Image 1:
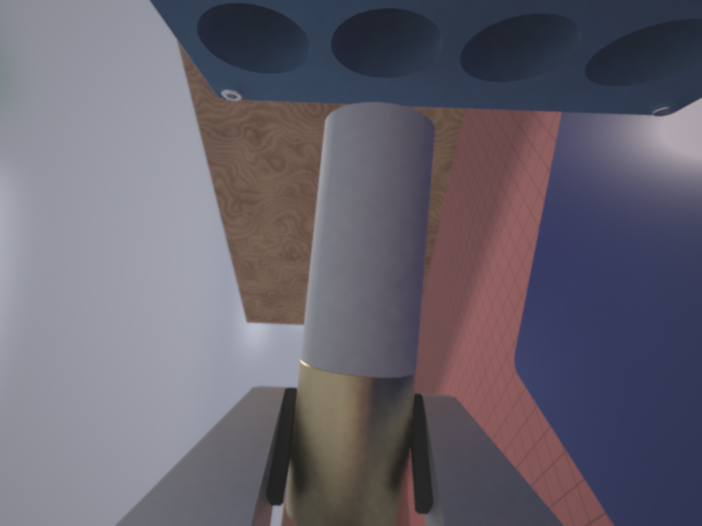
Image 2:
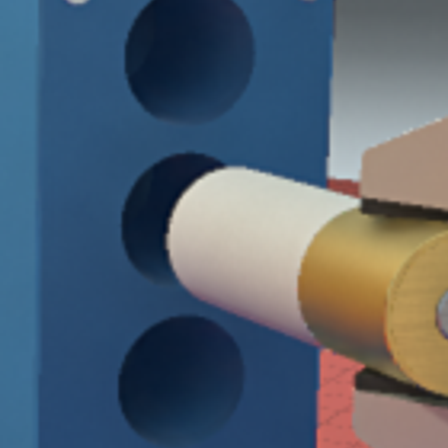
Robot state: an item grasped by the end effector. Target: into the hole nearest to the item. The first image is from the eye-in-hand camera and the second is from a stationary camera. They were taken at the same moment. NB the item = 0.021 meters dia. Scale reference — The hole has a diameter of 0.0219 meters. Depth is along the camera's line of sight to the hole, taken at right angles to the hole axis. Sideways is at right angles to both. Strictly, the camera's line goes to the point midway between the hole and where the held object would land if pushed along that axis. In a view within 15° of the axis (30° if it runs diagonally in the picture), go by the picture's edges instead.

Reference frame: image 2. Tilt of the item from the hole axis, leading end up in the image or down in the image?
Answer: down

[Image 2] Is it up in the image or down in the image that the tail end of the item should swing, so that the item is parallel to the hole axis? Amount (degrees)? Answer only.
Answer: down, 2.9°

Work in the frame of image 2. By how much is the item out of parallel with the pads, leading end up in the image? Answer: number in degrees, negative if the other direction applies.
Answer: -3.0

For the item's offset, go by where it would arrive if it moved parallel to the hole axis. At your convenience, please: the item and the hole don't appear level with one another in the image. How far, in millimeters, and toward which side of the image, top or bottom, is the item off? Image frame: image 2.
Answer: Toward the top, 1 mm
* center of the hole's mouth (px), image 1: (386, 47)
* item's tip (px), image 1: (379, 127)
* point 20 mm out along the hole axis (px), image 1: (382, 146)
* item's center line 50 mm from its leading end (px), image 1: (355, 392)
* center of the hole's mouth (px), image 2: (186, 221)
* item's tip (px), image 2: (231, 236)
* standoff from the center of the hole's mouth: 16 mm
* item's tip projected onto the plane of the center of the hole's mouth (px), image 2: (189, 217)
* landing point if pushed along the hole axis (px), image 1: (382, 46)
